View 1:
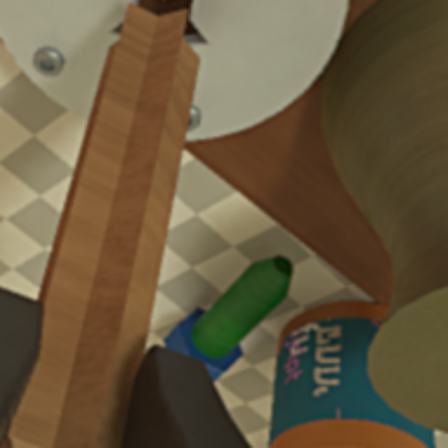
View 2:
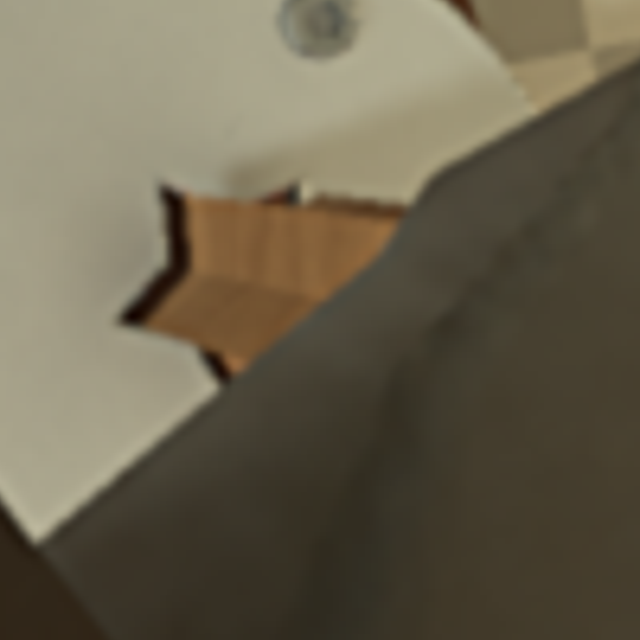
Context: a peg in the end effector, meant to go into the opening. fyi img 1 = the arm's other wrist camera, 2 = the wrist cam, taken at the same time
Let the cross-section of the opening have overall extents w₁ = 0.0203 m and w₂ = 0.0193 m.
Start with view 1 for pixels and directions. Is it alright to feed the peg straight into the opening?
Yes. It's lined up and straight, so push it straight in.
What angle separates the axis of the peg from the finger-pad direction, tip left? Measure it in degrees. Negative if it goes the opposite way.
0
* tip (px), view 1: (156, 38)
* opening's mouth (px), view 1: (161, 24)
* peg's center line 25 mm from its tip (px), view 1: (136, 118)
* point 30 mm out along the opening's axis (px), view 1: (137, 118)
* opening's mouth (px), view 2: (231, 282)
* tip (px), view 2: (252, 289)
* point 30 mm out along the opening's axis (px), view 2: (351, 313)
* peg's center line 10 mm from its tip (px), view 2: (289, 298)
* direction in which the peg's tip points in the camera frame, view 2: [-0.46, -0.06, 0.89]
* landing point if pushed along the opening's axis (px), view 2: (234, 284)
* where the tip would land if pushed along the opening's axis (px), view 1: (159, 24)
